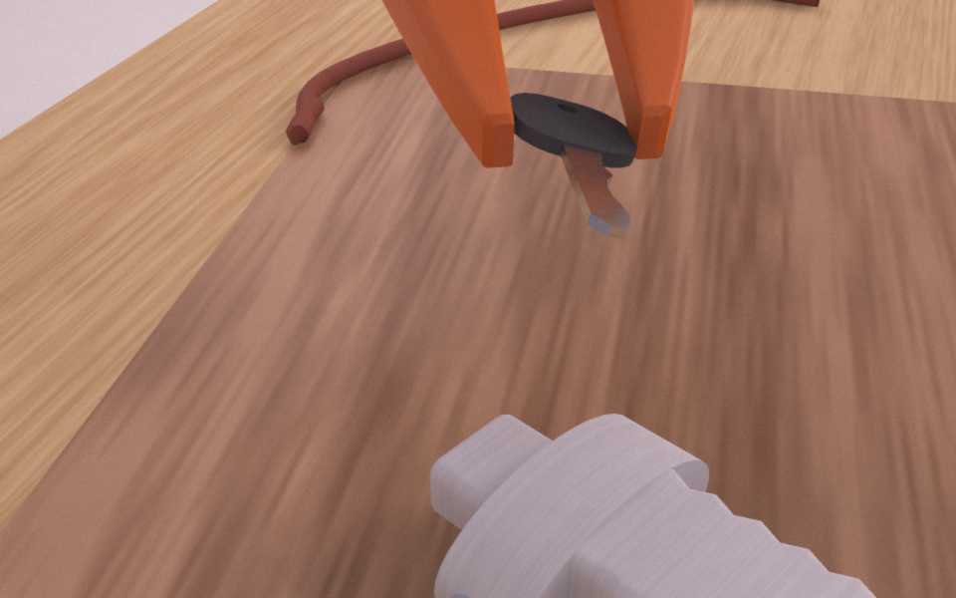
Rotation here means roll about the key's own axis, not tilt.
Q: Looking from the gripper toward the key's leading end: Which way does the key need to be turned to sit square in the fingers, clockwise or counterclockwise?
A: clockwise

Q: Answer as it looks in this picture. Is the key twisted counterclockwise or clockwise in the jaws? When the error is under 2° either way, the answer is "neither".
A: clockwise

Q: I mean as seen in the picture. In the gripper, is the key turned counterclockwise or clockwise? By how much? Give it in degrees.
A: 18° clockwise
